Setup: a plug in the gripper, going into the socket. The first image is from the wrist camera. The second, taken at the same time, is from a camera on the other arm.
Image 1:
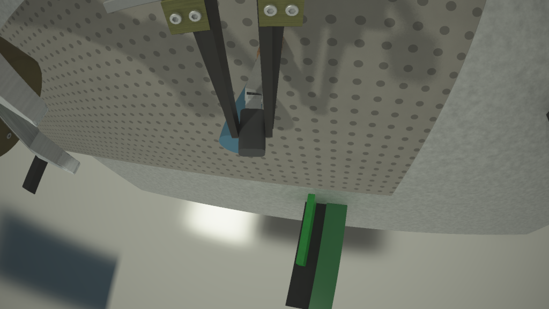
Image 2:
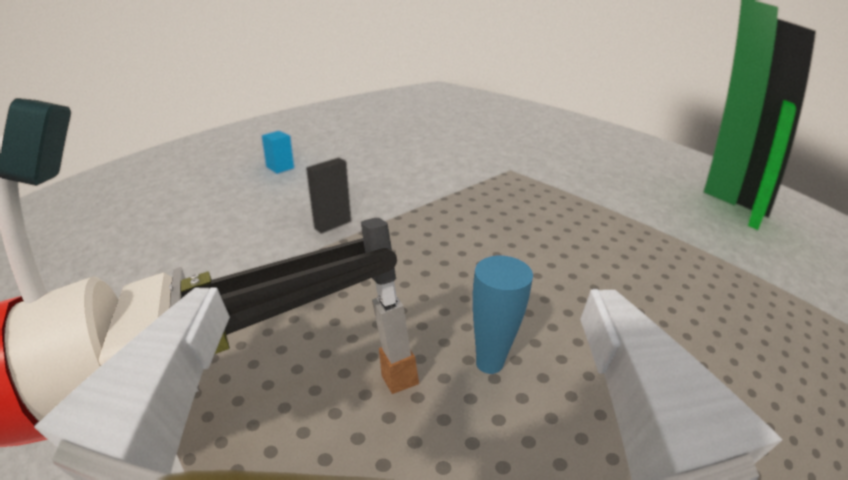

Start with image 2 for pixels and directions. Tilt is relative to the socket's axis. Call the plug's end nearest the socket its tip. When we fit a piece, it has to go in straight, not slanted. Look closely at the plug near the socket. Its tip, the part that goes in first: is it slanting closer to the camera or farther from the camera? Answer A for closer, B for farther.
A
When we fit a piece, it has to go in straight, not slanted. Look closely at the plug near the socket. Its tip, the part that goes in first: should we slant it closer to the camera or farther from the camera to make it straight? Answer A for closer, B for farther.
B
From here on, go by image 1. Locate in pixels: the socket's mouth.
(254, 96)
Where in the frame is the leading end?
(253, 97)
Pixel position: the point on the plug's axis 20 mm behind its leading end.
(252, 118)
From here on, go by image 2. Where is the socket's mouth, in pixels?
(387, 302)
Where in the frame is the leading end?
(386, 300)
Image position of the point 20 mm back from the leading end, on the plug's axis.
(381, 269)
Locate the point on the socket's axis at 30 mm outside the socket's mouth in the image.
(380, 261)
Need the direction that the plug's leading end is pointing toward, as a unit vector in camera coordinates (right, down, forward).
[0.11, 0.93, 0.35]
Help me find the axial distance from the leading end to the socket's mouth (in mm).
1.5
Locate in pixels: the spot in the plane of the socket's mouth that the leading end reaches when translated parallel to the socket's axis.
(387, 302)
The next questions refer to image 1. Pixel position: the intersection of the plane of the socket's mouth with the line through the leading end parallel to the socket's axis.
(254, 96)
